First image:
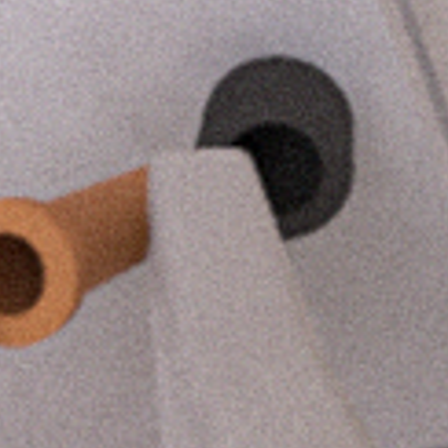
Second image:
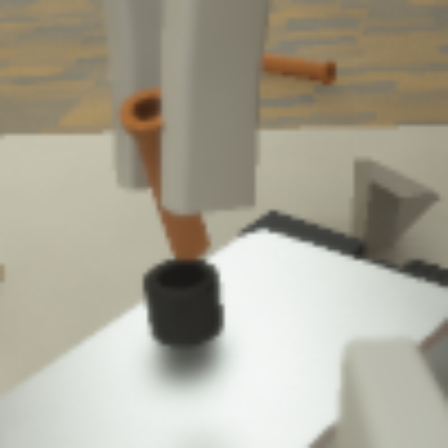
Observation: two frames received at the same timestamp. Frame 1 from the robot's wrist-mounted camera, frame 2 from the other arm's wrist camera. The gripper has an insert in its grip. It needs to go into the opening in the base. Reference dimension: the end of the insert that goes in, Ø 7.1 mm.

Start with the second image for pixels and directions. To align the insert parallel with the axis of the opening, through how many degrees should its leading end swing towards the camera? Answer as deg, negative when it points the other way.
17
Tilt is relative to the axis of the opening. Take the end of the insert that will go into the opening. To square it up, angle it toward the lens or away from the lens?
Toward the lens
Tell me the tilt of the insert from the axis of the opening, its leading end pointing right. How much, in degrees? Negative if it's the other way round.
8
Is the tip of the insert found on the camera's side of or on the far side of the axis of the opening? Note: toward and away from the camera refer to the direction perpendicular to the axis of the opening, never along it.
Camera's side
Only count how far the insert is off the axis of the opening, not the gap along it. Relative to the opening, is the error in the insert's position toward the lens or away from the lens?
Toward the lens
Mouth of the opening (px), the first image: [272, 169]
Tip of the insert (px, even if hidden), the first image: [167, 201]
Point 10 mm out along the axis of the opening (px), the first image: [268, 213]
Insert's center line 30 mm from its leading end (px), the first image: [22, 267]
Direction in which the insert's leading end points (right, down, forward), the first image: [0.34, -0.07, 0.94]
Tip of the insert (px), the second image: [190, 245]
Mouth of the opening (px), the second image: [181, 276]
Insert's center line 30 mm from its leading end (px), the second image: [152, 120]
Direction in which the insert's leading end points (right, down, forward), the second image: [0.19, 0.63, 0.75]
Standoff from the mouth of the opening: 11 mm
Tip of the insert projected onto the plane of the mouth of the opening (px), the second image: [196, 297]
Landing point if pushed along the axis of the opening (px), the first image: [180, 154]
